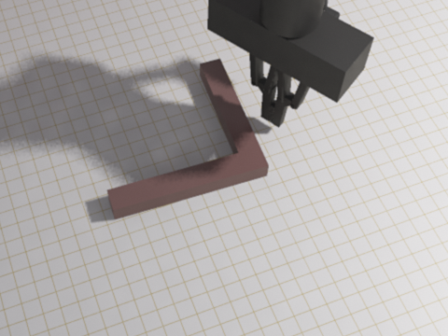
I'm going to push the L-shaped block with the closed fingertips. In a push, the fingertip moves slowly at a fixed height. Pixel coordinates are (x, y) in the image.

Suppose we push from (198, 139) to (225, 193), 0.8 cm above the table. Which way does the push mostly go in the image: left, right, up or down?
down

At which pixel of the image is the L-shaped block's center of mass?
(206, 150)

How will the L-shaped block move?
It slides along with almost no turn.
